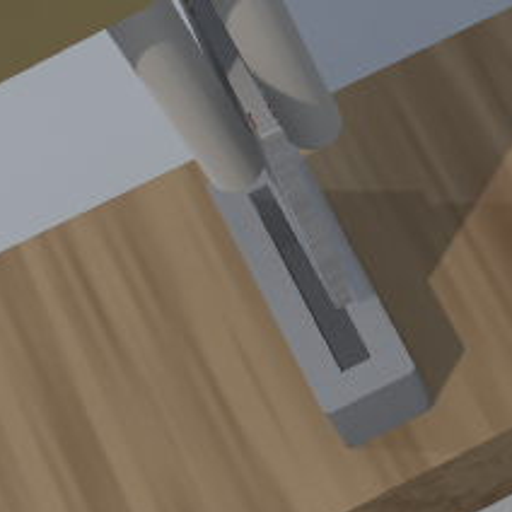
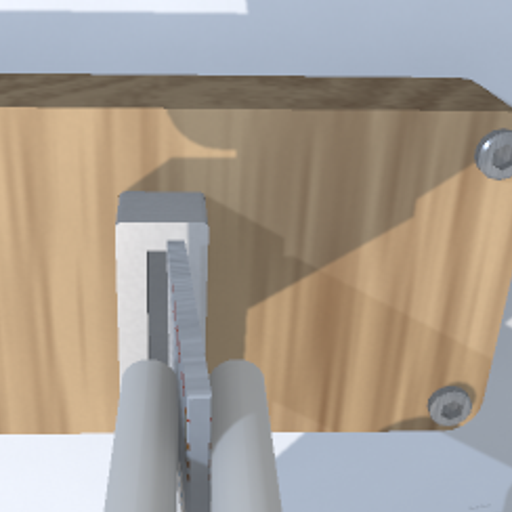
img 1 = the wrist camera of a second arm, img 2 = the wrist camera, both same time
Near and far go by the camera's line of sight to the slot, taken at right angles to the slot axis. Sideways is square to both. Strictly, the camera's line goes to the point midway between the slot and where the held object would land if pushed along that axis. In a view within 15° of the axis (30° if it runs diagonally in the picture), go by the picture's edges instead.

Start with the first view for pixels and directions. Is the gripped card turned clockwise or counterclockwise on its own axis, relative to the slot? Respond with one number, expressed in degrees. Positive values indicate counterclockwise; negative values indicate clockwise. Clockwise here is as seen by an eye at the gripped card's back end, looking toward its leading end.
1
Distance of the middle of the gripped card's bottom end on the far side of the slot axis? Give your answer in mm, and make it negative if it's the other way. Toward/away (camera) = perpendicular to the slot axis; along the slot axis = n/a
4
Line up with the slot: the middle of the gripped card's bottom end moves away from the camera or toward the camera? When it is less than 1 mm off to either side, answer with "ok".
toward
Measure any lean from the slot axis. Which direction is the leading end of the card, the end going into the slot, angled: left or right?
left
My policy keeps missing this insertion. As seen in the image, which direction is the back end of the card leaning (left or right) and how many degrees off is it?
Right, 3 degrees
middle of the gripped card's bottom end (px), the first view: (298, 221)
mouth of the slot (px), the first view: (308, 274)
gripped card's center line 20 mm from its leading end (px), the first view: (250, 112)
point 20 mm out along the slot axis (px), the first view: (253, 177)
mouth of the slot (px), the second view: (162, 339)
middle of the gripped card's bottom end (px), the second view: (176, 326)
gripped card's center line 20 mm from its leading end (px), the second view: (188, 424)
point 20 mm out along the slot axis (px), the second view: (161, 434)
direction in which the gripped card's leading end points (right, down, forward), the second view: [-0.08, -0.48, 0.88]
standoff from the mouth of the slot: 4 mm
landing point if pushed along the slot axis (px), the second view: (176, 312)
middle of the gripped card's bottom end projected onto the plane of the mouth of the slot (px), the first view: (308, 238)
